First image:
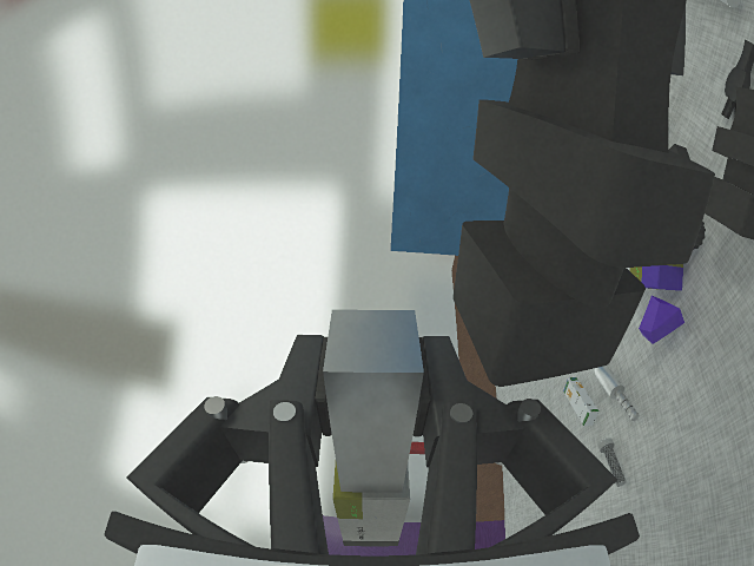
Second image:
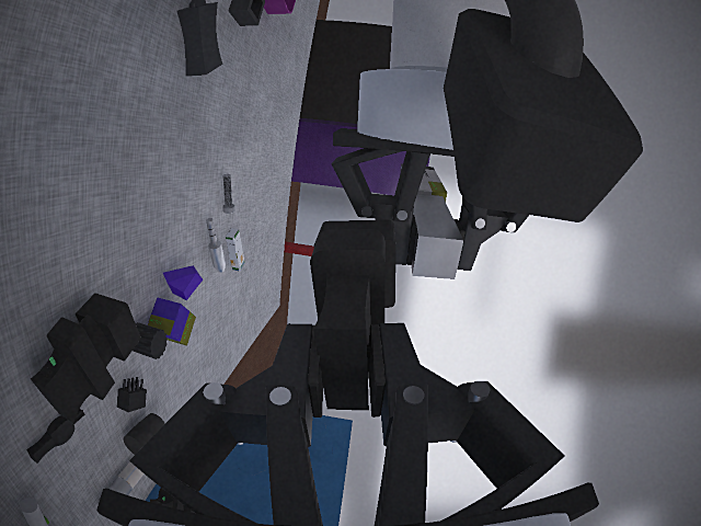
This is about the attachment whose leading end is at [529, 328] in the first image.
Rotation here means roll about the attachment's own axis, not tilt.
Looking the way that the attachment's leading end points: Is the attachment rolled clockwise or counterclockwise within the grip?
counterclockwise
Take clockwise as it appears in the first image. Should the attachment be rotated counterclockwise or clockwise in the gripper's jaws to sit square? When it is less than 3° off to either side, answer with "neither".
clockwise
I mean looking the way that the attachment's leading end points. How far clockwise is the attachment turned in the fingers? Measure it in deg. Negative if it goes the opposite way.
-4
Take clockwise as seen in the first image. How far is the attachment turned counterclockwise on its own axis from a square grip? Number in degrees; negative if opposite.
4
